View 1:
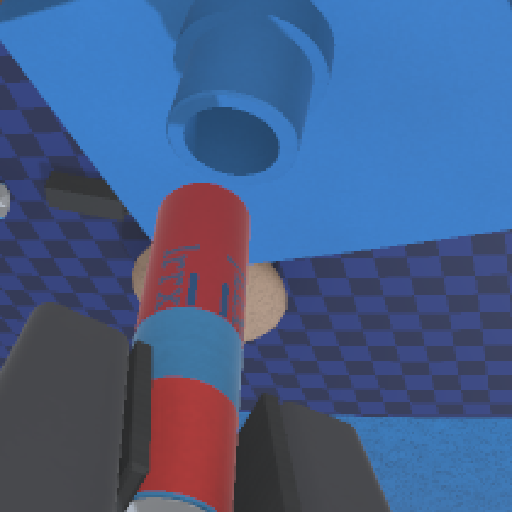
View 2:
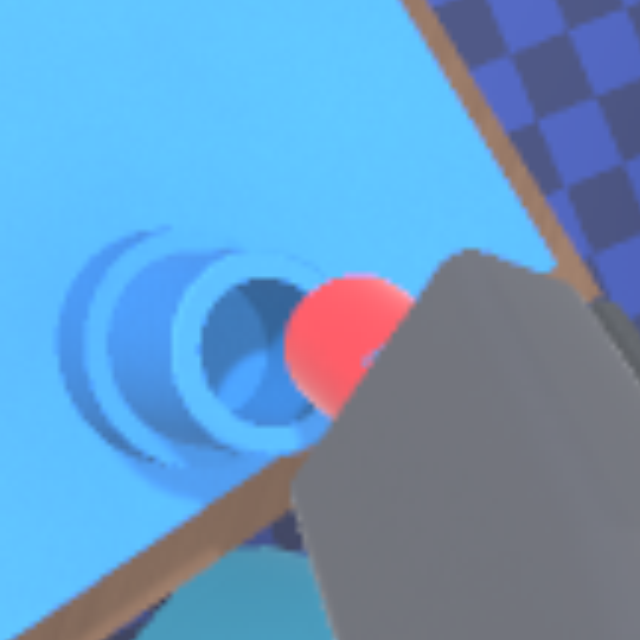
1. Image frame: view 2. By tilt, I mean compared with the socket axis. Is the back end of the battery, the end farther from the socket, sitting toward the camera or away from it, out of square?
Toward the camera
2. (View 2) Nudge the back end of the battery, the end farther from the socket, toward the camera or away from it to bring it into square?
Away from it
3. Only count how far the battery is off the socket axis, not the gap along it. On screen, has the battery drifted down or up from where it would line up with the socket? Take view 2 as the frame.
Up
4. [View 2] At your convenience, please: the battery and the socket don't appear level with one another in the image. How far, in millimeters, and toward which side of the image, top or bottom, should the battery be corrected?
Toward the bottom, 1.2 mm
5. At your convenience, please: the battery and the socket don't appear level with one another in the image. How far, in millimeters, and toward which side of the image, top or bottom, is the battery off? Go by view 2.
Toward the top, 1.2 mm
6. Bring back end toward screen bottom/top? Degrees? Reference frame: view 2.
Toward screen top, 18°
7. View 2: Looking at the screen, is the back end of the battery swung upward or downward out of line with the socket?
downward
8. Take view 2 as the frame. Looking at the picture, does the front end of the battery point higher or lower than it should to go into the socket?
higher
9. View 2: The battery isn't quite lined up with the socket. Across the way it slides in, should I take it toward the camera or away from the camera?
toward
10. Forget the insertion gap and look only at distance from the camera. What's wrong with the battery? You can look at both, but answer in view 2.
Too far from the camera.
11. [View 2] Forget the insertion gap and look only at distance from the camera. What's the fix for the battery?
Move it toward the camera.
